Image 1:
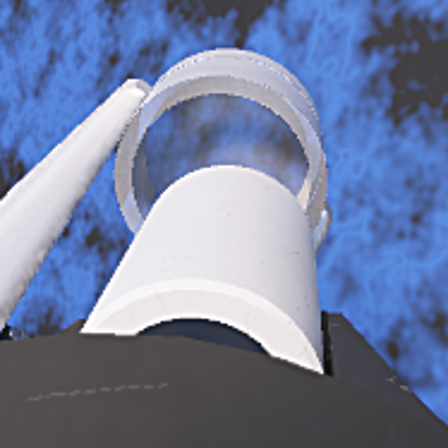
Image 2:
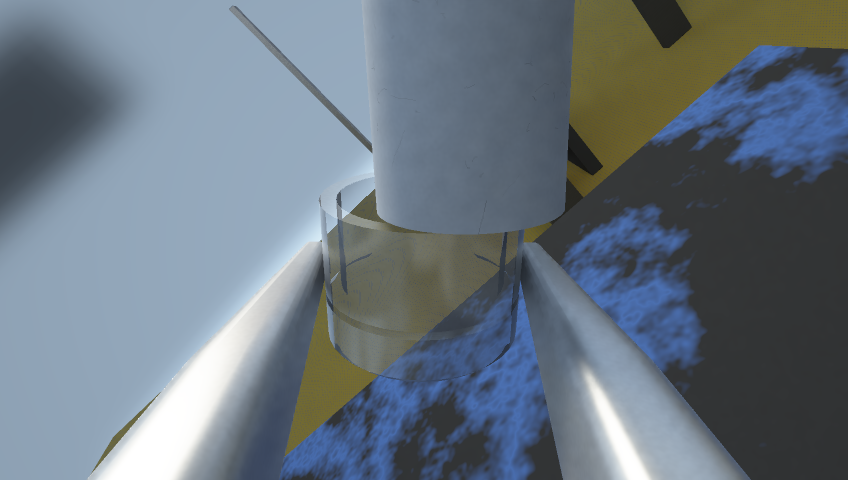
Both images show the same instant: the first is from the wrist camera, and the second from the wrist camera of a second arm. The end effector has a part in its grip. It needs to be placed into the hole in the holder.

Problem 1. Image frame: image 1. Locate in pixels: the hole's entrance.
(221,182)
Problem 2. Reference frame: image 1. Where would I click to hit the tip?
(228,250)
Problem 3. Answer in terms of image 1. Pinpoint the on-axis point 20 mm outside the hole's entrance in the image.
(213,215)
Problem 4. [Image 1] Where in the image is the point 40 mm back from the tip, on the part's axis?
(212,321)
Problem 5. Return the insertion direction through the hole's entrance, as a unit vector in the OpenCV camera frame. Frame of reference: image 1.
[-0.01, -0.39, 0.92]
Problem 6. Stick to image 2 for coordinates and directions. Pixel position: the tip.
(469,205)
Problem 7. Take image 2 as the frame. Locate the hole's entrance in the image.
(423,195)
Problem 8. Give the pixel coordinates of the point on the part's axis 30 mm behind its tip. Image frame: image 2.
(467,33)
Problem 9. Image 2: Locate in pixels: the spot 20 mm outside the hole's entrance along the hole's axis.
(423,95)
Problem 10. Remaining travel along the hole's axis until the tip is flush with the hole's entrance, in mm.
1.6 mm
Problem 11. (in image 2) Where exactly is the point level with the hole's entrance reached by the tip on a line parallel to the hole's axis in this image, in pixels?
(469,213)
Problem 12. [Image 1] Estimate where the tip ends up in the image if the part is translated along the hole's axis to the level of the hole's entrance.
(229,247)
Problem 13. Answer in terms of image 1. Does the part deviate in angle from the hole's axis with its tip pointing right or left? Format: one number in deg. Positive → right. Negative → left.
1
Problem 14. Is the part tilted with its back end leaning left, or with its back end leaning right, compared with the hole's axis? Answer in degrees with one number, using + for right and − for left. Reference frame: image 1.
-1
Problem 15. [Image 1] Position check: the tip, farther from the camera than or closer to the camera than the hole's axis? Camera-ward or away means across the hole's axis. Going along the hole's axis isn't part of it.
farther
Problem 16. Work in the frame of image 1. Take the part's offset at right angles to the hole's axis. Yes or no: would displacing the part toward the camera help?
Yes
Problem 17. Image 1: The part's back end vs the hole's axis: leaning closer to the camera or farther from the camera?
closer
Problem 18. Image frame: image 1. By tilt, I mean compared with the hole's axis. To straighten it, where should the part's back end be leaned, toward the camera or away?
It should be leaned away from the camera.
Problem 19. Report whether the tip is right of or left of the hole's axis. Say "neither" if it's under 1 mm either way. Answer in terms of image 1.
right
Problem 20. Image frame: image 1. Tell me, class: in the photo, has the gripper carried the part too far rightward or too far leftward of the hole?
It has carried it too far rightward.
